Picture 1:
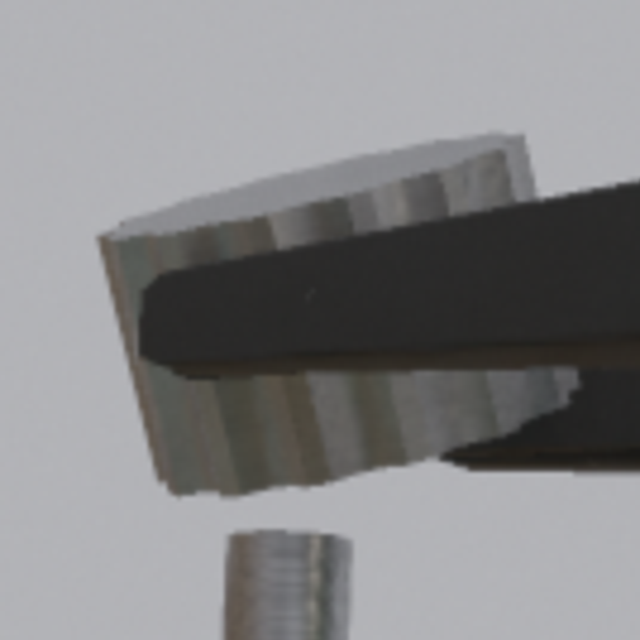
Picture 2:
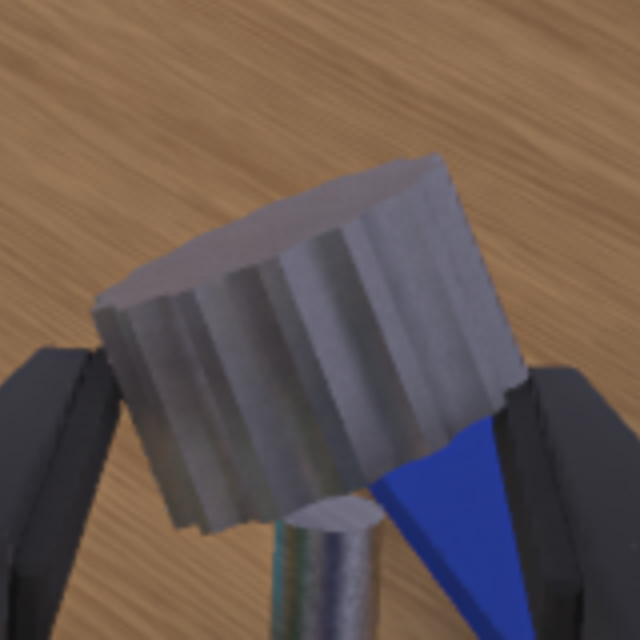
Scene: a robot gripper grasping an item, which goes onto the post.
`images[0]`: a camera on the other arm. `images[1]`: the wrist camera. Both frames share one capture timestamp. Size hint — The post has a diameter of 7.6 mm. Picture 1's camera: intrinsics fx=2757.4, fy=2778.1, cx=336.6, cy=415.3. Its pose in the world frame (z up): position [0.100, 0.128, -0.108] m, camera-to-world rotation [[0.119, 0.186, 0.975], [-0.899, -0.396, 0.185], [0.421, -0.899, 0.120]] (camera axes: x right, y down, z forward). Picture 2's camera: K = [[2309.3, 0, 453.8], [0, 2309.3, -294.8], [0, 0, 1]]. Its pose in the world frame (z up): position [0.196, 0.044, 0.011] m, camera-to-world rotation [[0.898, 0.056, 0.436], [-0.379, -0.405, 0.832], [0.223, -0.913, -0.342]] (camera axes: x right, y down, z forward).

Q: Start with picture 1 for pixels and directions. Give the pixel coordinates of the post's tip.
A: (289,539)
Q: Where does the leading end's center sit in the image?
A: (368,433)
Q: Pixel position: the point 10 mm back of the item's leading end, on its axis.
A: (329,269)
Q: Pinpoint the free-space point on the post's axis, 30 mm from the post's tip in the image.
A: (310,52)
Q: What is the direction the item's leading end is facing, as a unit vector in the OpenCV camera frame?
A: [0.23, 0.96, 0.17]
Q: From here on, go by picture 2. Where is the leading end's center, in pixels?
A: (351,441)
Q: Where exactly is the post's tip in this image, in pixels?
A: (330,511)
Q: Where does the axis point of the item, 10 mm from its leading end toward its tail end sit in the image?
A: (296,301)
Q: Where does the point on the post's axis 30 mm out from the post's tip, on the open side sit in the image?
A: (352,77)
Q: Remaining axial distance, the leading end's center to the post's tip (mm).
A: 6.3 mm
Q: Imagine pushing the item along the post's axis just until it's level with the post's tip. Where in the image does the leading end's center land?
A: (346,535)
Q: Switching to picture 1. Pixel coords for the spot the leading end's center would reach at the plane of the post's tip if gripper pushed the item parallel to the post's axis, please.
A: (364,539)
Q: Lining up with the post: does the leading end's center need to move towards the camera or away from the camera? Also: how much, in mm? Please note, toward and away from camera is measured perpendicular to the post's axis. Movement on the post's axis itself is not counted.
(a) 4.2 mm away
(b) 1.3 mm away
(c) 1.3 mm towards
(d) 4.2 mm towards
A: b
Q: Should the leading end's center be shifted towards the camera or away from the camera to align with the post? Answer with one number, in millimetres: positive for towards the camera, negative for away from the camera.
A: -1.3
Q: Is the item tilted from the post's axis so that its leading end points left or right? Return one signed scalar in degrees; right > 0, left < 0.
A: 15.6
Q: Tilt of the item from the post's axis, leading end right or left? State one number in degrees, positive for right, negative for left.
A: 15.6
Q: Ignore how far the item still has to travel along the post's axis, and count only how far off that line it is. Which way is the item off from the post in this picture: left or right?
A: right
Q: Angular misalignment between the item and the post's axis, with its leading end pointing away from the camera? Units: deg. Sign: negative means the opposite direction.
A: 19.9
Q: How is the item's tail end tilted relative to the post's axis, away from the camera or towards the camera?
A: Towards
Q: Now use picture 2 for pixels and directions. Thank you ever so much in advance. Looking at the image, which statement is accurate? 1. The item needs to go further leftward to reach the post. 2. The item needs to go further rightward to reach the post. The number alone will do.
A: 1
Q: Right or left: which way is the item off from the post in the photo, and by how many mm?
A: Right, 1.2 mm
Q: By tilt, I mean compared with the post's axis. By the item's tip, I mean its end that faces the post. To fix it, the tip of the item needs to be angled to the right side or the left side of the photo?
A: It needs to be angled to the left side.
